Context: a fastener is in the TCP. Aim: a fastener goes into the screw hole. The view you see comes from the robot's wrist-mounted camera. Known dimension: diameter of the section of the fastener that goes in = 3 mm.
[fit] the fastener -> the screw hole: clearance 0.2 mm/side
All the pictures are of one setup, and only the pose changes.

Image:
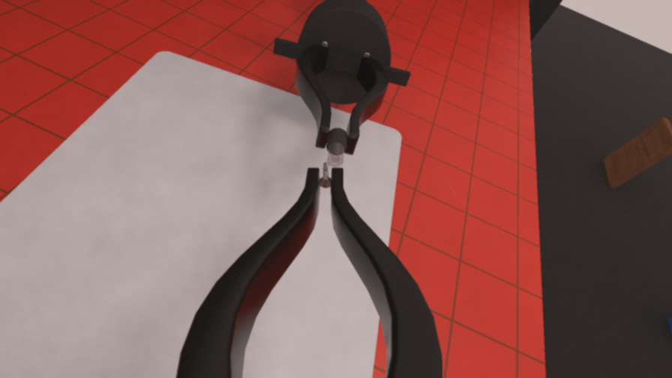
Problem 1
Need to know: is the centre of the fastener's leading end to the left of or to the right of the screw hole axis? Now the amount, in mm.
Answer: 4.3 mm left

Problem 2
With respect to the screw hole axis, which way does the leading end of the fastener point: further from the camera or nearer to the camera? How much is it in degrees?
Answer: 4 degrees further

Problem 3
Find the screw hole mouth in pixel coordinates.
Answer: (335, 160)

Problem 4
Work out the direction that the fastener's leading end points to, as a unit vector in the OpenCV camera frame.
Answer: [-0.01, -0.63, 0.78]

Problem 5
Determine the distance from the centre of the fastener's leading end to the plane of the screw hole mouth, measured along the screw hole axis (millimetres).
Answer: 2.9

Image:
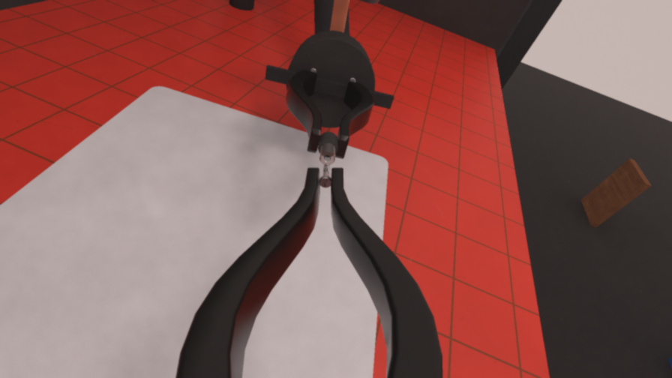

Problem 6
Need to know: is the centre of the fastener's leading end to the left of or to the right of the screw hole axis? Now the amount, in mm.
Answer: 0.0 mm

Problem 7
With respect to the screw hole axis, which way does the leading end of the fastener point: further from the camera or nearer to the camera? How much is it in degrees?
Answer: 0 degrees

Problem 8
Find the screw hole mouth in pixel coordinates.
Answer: (327, 158)

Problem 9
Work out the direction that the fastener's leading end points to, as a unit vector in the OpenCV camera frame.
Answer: [0.01, -0.55, 0.84]

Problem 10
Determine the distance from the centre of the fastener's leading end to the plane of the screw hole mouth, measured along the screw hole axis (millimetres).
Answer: 7.9

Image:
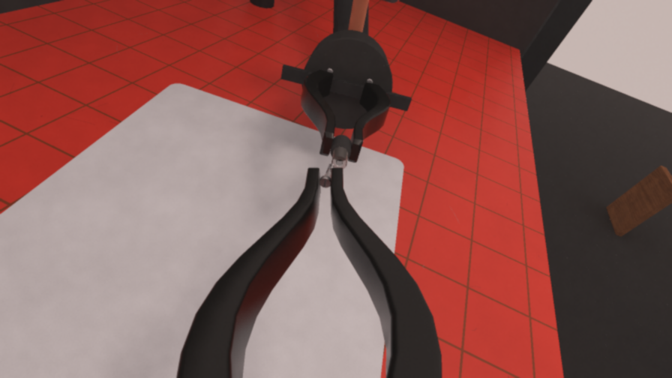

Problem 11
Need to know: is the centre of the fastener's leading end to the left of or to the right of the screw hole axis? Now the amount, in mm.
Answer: 3.6 mm left

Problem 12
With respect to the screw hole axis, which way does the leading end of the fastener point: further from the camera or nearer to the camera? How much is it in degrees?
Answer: 1 degree nearer

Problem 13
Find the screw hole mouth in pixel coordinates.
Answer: (339, 163)

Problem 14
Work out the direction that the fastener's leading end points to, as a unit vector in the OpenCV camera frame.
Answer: [0.18, -0.55, 0.81]

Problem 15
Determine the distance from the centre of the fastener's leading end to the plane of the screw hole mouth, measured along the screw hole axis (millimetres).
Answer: 3.4

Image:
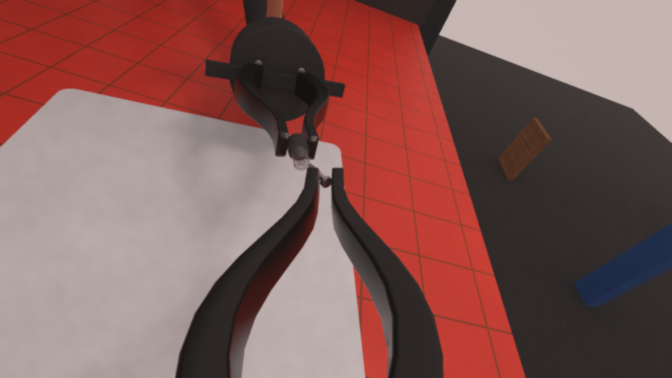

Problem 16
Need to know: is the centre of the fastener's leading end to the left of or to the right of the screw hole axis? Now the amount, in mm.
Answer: 3.9 mm right

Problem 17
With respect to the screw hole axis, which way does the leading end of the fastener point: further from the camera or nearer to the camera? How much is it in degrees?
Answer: 9 degrees nearer

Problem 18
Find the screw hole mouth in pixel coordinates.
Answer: (301, 163)

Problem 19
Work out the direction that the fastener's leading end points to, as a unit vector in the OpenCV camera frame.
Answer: [-0.54, -0.57, 0.61]

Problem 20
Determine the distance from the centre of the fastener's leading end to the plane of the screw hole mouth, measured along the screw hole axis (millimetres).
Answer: 1.4

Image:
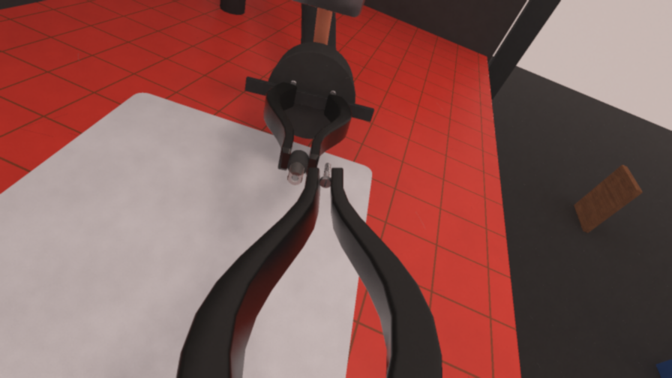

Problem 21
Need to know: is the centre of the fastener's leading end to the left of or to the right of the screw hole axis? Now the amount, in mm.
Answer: 15.6 mm right

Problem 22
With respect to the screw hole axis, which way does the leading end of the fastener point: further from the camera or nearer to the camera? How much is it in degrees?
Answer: 4 degrees nearer

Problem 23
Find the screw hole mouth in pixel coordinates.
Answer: (294, 178)

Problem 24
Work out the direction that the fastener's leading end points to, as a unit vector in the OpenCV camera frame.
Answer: [0.05, -0.60, 0.80]

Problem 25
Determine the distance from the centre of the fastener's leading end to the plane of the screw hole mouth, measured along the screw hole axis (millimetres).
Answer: 2.0

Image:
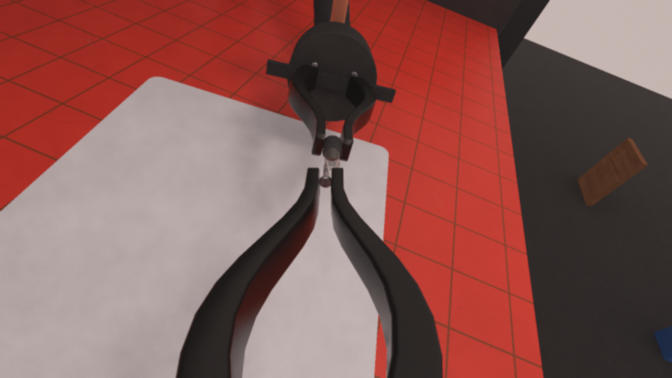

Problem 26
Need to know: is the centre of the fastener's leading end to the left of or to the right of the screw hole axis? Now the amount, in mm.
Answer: 2.7 mm left

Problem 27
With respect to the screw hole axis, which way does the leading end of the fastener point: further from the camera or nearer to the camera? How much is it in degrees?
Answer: 4 degrees further

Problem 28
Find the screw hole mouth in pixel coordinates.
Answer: (332, 164)

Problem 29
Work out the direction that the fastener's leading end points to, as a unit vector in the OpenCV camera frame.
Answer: [0.01, -0.55, 0.84]

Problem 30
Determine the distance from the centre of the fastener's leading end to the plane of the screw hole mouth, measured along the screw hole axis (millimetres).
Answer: 8.6

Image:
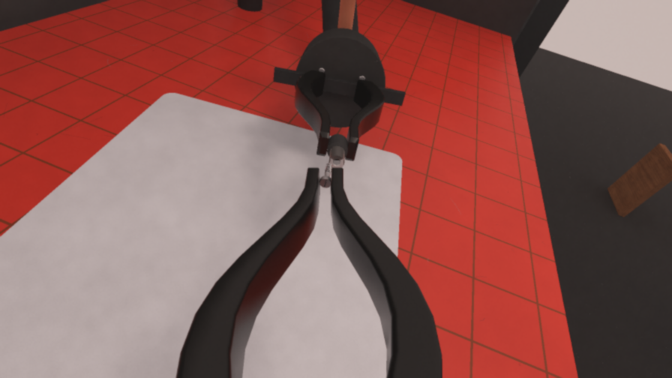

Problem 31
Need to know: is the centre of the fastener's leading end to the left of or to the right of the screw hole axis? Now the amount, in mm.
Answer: 3.6 mm left

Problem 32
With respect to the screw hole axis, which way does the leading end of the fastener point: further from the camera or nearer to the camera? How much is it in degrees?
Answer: 2 degrees nearer

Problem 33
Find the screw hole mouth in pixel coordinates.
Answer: (336, 162)

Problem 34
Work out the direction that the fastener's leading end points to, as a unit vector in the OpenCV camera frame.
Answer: [0.09, -0.58, 0.81]

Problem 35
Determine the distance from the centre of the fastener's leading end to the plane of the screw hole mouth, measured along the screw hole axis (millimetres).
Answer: 3.0

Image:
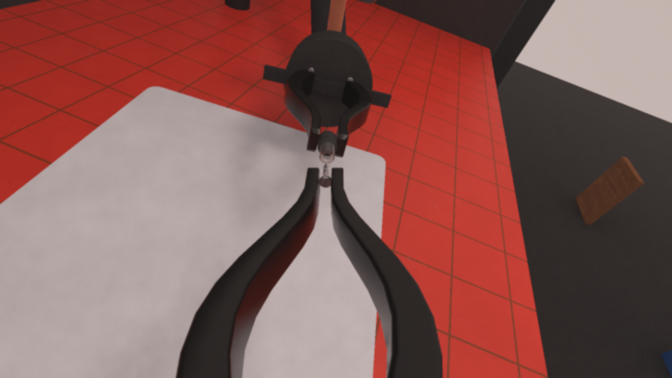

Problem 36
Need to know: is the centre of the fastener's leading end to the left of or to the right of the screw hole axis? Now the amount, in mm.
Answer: 0.1 mm left

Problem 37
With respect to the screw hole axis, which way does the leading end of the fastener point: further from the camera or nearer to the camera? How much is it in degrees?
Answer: 0 degrees

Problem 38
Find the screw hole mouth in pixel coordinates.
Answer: (326, 157)

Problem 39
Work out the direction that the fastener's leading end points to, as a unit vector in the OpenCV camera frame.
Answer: [0.00, -0.54, 0.84]

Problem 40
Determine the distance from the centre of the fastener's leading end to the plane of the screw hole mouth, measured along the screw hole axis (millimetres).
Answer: 9.4
